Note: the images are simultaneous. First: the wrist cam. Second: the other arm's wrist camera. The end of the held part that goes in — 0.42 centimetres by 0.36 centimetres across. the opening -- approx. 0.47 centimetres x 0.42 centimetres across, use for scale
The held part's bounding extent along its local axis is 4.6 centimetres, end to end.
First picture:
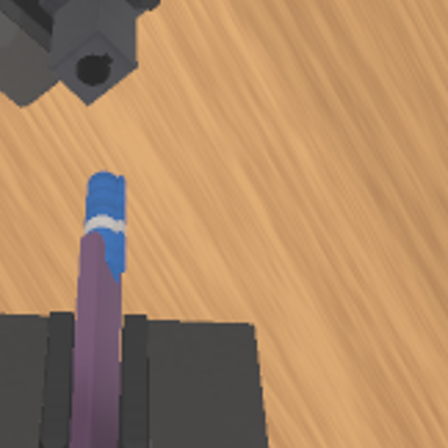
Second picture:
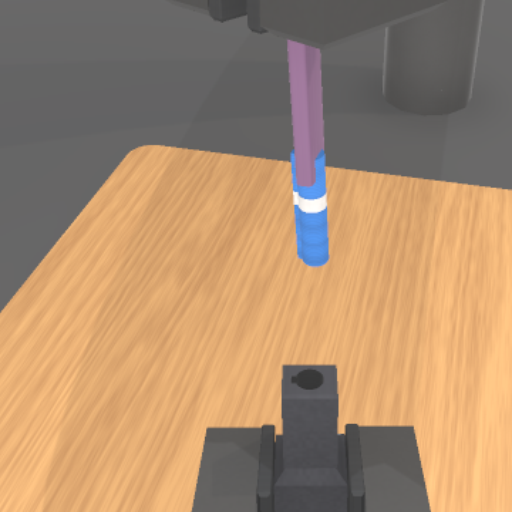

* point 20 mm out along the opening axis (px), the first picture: (88, 166)
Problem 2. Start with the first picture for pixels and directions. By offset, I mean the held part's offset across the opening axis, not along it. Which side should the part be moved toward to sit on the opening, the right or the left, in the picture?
left
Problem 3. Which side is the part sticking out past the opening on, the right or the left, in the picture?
right
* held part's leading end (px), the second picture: (315, 258)
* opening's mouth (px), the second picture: (309, 379)
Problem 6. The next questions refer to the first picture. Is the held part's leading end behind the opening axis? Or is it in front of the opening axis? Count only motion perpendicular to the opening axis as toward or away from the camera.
behind
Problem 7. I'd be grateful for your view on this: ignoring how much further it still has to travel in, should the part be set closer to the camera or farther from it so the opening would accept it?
closer
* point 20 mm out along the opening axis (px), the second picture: (308, 265)
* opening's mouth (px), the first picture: (92, 70)
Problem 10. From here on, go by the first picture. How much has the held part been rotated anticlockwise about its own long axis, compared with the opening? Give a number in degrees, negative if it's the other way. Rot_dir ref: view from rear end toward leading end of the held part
-18
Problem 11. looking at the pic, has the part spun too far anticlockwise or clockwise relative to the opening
clockwise
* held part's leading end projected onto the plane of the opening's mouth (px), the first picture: (106, 94)
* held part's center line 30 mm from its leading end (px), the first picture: (96, 365)
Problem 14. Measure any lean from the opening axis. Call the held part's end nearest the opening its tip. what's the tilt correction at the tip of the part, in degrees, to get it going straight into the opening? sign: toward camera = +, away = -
+4°
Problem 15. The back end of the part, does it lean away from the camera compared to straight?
No
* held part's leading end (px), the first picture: (104, 185)
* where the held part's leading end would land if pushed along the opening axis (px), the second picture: (316, 362)
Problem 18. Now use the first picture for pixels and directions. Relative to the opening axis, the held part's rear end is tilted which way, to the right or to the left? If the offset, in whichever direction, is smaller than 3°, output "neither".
neither
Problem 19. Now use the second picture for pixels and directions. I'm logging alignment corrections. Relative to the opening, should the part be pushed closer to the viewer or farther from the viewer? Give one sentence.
It should be pushed closer to the viewer.
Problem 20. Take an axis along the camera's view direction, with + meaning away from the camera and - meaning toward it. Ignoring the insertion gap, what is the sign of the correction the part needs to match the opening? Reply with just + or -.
-
